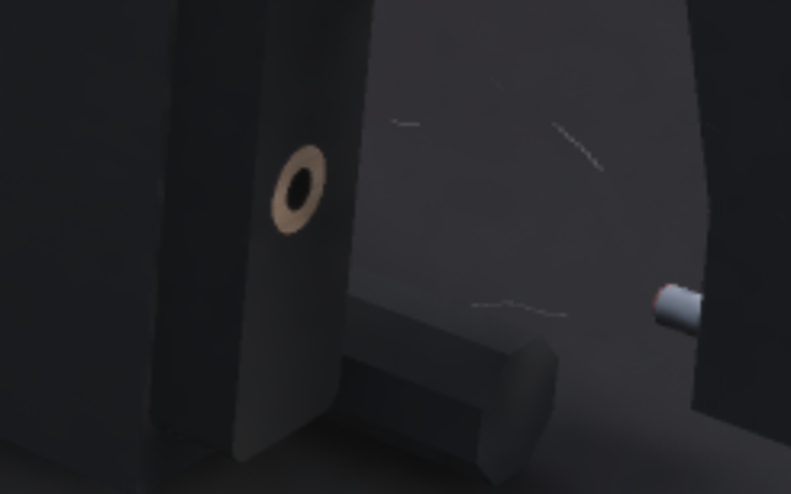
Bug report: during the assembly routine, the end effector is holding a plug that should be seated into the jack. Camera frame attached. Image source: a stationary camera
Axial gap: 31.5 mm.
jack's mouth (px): (298, 189)
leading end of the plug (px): (659, 302)
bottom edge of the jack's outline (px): (291, 211)
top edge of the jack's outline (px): (306, 167)
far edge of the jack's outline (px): (309, 193)
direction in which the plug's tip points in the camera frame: [-0.73, -0.24, 0.63]
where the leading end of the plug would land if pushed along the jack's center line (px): (449, 227)
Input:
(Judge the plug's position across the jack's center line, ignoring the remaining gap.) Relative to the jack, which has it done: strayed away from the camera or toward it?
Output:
away
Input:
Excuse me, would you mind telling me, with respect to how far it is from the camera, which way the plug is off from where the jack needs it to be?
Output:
Too far from the camera
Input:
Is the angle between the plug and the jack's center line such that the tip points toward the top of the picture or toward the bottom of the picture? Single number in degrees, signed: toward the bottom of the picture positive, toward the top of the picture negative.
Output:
0.0
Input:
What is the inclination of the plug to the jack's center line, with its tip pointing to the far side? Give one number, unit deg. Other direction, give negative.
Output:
0.0
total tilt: 0.0 degrees
